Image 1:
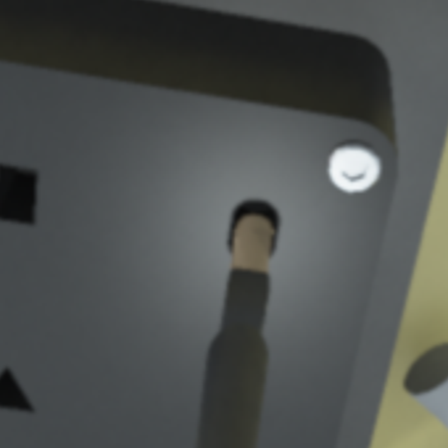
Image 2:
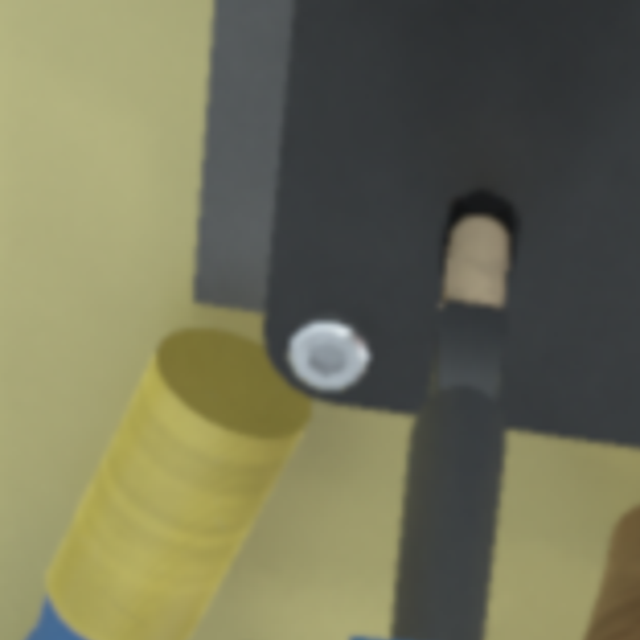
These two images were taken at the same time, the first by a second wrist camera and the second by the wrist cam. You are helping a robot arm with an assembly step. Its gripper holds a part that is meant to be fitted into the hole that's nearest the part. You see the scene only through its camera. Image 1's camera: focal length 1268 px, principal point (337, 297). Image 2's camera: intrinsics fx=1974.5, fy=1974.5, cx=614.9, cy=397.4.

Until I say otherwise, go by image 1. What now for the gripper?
It's lined up and straight, so guide it straight in.
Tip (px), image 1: (252, 241)
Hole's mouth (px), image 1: (253, 232)
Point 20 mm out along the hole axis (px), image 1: (243, 321)
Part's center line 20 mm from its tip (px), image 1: (240, 332)
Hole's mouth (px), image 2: (478, 243)
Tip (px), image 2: (476, 258)
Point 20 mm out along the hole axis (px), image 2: (462, 381)
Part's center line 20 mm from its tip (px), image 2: (461, 401)
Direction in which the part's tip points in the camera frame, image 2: [-0.01, -0.55, 0.84]
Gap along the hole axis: 2.4 mm
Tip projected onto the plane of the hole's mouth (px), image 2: (478, 243)
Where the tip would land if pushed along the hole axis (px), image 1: (253, 231)
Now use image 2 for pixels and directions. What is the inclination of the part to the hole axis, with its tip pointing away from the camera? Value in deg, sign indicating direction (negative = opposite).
0
